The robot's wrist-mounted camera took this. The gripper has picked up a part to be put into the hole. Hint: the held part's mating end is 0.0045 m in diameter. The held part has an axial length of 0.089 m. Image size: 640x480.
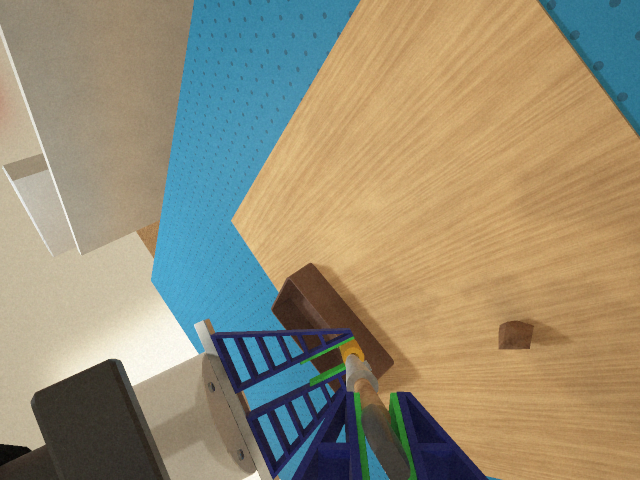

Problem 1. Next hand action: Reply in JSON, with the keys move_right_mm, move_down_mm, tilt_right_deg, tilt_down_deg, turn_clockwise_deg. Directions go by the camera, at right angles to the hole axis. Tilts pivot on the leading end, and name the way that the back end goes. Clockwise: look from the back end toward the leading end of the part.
{"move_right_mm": 3.6, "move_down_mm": 5.8, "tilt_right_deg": 0, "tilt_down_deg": 0, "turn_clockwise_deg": 0}
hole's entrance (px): (353, 358)
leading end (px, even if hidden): (351, 359)
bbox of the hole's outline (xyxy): [348, 353, 359, 363]
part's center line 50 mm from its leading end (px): (366, 397)
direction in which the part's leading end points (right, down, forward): [0.00, 0.09, 1.00]
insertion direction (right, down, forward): [0.00, 0.09, 1.00]

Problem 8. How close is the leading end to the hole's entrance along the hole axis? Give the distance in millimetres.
Hard to tell when looking along the axis: about 14 to 34 mm. A look from the side would help.
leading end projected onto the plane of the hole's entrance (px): (346, 346)
